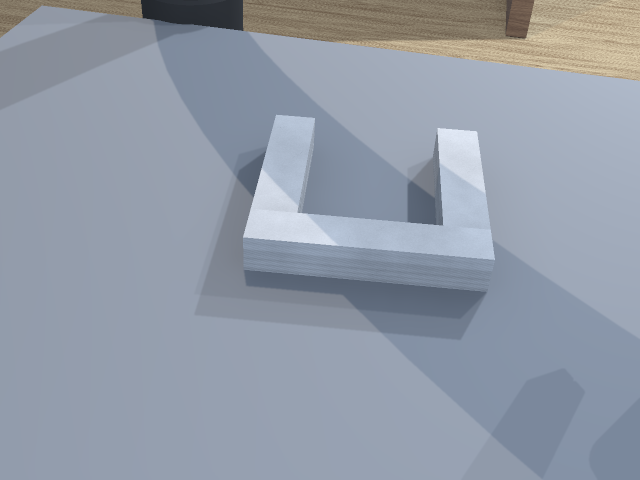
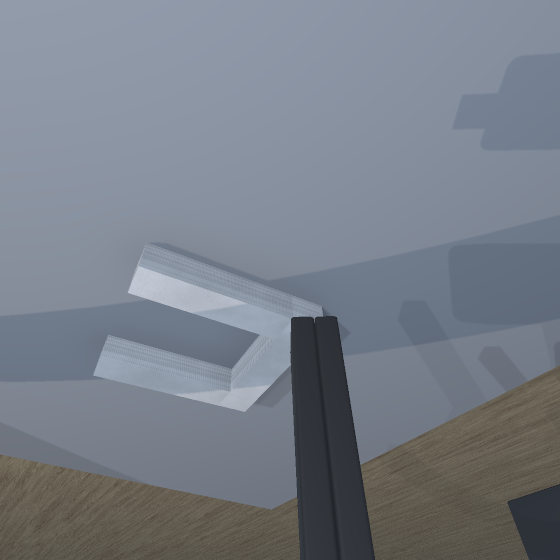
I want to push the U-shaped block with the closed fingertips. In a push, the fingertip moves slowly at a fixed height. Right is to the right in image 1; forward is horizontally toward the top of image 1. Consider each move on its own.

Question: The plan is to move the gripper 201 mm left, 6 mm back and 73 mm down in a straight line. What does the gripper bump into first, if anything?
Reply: Nothing

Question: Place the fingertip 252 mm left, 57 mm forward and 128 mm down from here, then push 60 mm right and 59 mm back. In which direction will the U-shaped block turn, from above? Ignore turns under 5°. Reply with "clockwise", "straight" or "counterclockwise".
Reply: clockwise

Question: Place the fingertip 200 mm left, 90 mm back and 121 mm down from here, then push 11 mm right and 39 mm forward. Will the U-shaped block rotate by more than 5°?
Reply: No

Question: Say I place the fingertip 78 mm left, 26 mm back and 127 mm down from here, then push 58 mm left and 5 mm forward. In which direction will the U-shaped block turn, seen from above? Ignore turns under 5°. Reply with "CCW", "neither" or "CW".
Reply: neither

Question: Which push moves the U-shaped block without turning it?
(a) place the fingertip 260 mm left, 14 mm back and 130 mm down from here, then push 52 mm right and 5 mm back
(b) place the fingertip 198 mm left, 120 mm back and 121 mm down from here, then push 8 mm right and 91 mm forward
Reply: (a)

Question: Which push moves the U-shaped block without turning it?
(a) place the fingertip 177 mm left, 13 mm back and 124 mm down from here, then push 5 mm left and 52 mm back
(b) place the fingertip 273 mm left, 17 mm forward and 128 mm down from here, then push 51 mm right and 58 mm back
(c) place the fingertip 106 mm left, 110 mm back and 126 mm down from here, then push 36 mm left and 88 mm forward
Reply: (a)
